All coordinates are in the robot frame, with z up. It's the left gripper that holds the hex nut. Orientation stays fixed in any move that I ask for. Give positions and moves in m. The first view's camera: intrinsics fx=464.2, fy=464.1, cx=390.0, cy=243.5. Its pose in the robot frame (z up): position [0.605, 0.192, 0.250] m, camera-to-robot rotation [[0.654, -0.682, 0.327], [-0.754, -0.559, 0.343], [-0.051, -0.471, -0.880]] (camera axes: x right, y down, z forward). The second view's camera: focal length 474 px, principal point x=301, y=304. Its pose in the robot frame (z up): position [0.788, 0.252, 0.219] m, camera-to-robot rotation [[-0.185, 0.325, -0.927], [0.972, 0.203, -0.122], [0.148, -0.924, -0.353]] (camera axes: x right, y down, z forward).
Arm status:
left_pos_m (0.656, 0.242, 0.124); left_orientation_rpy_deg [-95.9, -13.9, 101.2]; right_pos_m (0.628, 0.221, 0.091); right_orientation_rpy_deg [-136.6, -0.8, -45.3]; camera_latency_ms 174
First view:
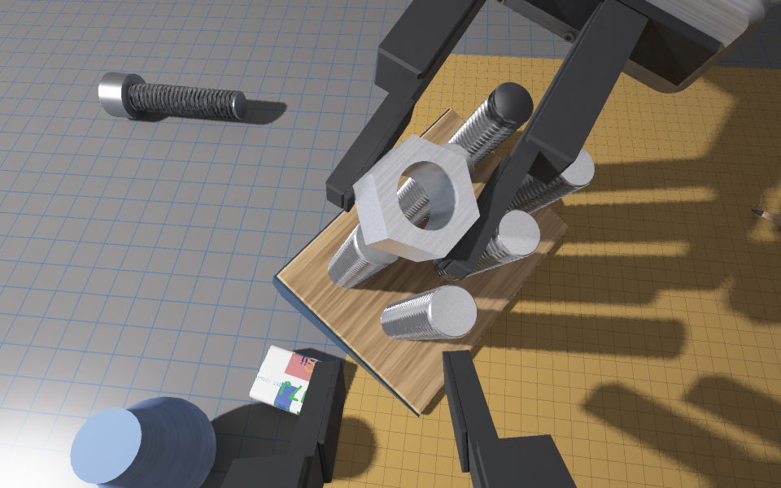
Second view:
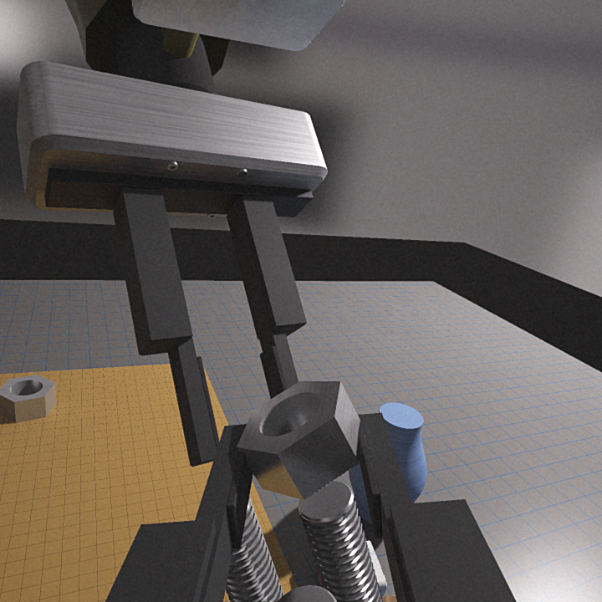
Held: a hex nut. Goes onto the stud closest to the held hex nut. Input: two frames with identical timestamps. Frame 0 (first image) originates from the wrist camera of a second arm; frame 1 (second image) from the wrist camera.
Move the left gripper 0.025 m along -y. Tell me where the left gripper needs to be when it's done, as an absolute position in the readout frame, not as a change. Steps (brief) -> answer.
Now at (0.656, 0.242, 0.124)
Move by (0.000, -0.025, 0.000)
x: 0.656 + 0.000 = 0.656
y: 0.242 - 0.025 = 0.217
z: 0.124 + 0.000 = 0.124
Answer: (0.656, 0.217, 0.124)
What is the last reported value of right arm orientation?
[-136.6, -0.8, -45.3]
